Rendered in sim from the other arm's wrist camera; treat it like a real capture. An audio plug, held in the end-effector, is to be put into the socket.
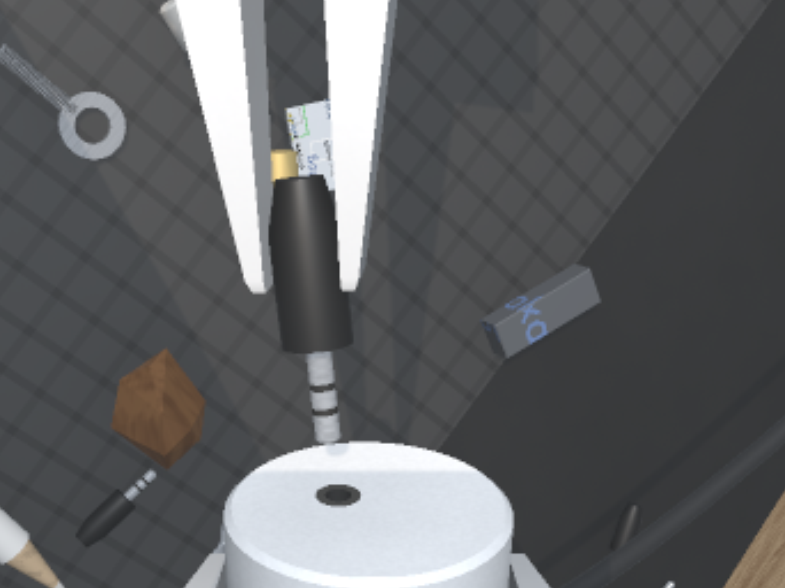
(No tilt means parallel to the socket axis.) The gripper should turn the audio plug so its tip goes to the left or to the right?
So the tip goes to the left.

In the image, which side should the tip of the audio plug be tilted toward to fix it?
Left

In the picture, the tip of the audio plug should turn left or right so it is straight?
left

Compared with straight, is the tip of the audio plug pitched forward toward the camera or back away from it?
The tip is pitched forward toward the camera.

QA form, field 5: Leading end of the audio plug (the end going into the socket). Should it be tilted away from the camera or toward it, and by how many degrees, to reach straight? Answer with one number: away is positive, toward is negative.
9°

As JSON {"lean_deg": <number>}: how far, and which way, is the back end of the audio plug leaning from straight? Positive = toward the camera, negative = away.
{"lean_deg": -9}

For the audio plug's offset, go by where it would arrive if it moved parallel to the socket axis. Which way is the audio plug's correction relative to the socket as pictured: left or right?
Right
